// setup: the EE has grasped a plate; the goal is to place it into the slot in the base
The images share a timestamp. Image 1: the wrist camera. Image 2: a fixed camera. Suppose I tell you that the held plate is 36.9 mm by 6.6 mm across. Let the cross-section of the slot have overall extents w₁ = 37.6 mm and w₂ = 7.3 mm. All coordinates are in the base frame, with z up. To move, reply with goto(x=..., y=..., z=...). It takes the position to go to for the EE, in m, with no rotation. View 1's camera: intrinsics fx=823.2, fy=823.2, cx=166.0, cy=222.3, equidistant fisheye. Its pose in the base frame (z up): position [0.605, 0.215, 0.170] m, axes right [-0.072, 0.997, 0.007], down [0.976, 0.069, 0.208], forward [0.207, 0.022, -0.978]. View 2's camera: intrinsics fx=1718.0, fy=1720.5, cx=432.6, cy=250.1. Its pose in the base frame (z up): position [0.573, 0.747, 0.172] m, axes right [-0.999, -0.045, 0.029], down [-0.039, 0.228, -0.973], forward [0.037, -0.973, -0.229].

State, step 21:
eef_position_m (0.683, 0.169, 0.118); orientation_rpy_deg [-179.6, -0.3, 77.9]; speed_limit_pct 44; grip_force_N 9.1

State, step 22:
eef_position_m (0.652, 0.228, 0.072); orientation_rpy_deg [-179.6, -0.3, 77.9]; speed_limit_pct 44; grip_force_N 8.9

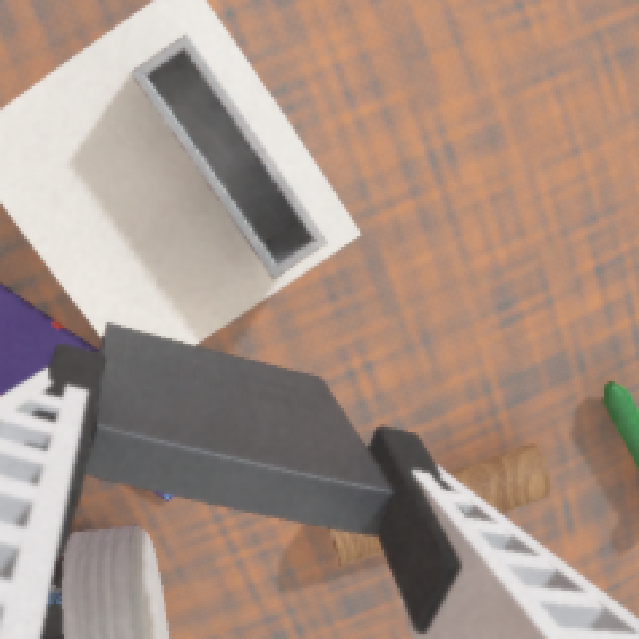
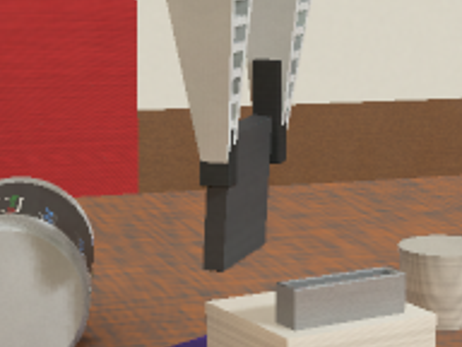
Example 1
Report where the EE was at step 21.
(0.683, 0.169, 0.118)
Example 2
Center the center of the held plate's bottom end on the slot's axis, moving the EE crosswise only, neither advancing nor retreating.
goto(x=0.618, y=0.229, z=0.072)
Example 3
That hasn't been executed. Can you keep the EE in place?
goto(x=0.652, y=0.228, z=0.072)
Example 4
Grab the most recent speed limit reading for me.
44%
